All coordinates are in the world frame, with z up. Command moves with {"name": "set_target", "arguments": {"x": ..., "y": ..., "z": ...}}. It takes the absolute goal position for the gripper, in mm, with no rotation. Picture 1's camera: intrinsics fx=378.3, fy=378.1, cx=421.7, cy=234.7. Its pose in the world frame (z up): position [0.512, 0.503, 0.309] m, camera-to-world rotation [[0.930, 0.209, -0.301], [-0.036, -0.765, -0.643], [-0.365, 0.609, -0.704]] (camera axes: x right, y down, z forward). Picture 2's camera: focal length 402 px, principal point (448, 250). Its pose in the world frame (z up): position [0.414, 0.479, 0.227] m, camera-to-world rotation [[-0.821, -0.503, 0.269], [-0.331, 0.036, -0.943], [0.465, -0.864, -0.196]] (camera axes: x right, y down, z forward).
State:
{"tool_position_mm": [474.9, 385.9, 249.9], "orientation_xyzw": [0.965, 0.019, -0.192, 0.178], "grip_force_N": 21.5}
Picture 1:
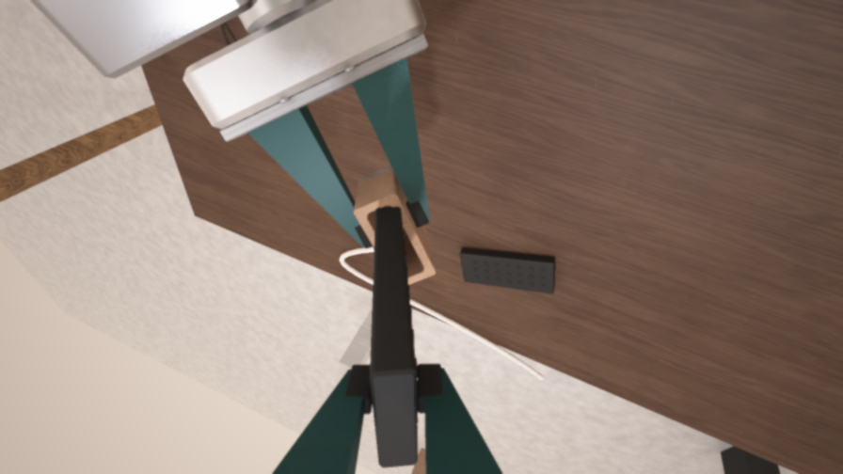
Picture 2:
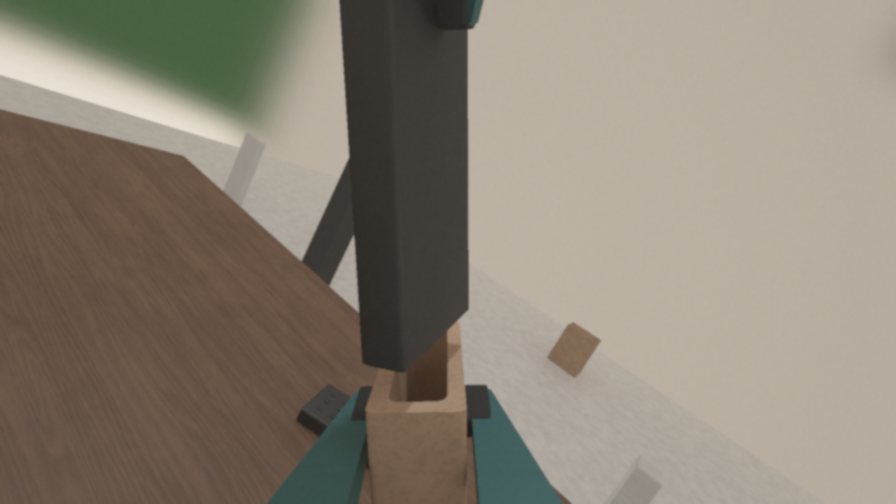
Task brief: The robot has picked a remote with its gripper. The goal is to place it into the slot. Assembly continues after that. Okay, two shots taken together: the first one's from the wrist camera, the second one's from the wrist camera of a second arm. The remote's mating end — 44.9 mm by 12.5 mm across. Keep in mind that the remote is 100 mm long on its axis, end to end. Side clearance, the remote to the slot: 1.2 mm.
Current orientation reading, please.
[0.965, 0.019, -0.192, 0.178]
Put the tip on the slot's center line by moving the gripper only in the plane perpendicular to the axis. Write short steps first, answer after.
Now at [474.9, 385.9, 249.9]
Move by [3.5, -6.4, -0.6]
x: 474.9 + 3.5 = 478.4
y: 385.9 - 6.4 = 379.5
z: 249.9 - 0.6 = 249.3
=> {"name": "set_target", "arguments": {"x": 478.4, "y": 379.5, "z": 249.3}}
